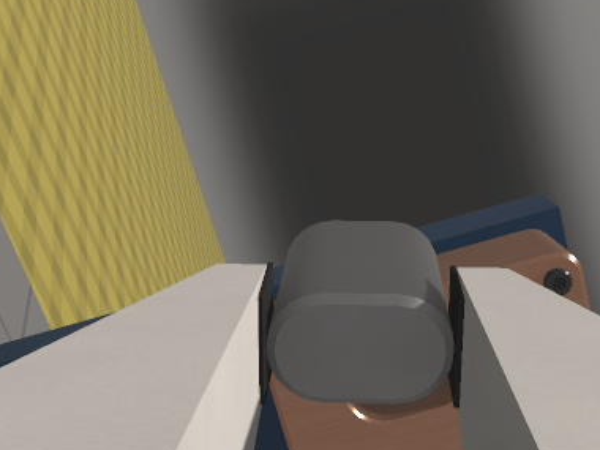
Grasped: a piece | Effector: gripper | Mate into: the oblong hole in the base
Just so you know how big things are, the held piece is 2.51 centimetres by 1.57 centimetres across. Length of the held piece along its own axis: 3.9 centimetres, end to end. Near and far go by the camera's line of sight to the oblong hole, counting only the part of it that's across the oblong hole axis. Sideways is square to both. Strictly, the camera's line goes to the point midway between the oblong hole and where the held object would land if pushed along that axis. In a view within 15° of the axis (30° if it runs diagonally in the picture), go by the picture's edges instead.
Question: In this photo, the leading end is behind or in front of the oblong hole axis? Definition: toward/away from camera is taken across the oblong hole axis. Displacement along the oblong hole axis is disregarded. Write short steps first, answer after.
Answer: Leading end at (361, 264), oblong hole at (411, 374)
Gap along the axis ≈ 19.3 mm
Pushed straight in, it lands at (349, 238)
Its miss has a component of 149.6 px toward the viewer
Scale that way ≈ 5.04 px/mm
Offset = 149.6 / 5.04 = 29.7 mm
Final answer: in front

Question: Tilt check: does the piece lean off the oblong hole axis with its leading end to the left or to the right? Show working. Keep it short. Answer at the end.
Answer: Leading end at (361, 264)
30 mm back along its center line: (360, 327)
If it were straight, that would be at (386, 319)
The difference has a component of 27.7 px to the left
At about 7.14 px/mm, that's 27.7 / 7.14 = 3.9 mm
Its rear end leans asin(3.9 / 30) = 7° that way, so its leading end points to the right
Final answer: right

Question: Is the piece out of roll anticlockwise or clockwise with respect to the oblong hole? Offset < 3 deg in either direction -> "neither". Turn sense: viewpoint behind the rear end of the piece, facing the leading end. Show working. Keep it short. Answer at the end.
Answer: Across its leading end, its midline runs from (294, 263) to (428, 265)
Matched to the oblong hole, that would run from (296, 280) to (427, 248)
So it's rolled about 15° clockwise
Final answer: clockwise

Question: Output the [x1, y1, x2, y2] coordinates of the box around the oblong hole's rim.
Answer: [344, 325, 477, 421]

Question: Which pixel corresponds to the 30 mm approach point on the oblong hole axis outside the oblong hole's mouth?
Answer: (440, 438)

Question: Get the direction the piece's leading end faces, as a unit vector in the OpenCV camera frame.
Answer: [0.04, -0.33, 0.94]
